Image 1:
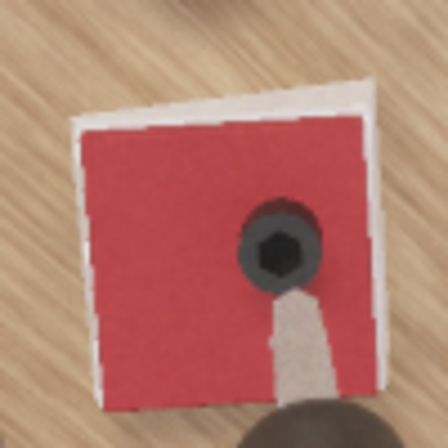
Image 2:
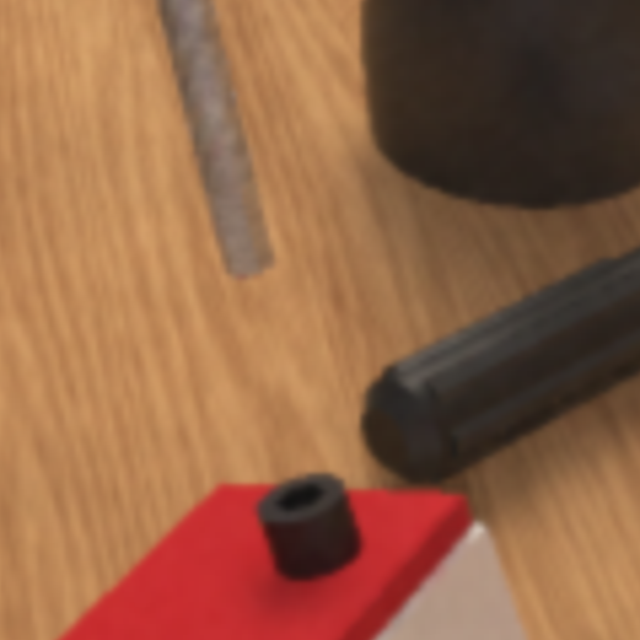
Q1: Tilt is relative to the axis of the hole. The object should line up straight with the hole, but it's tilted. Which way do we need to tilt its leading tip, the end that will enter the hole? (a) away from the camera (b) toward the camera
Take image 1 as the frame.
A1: b

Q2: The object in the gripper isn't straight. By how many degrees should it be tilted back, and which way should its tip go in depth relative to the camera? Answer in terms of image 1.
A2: 2.9°, tip toward the camera

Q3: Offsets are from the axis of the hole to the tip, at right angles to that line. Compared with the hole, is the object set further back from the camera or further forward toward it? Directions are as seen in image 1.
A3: Further forward

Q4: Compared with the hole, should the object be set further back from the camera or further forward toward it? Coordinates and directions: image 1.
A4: Further back

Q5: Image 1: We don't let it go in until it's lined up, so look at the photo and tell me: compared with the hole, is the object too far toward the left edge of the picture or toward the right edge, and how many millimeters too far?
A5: Toward the right edge, 2.2 mm

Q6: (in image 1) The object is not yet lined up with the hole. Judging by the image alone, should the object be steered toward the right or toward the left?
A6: Toward the left

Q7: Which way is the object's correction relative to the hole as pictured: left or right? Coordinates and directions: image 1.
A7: Left

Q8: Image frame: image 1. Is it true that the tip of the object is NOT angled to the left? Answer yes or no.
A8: no
